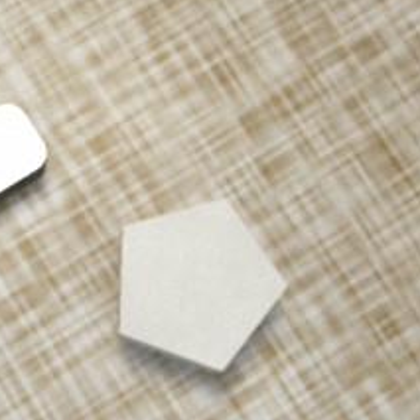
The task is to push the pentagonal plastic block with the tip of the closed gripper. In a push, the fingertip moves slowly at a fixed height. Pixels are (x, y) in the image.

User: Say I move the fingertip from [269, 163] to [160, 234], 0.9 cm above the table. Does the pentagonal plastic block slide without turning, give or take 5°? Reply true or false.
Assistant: false
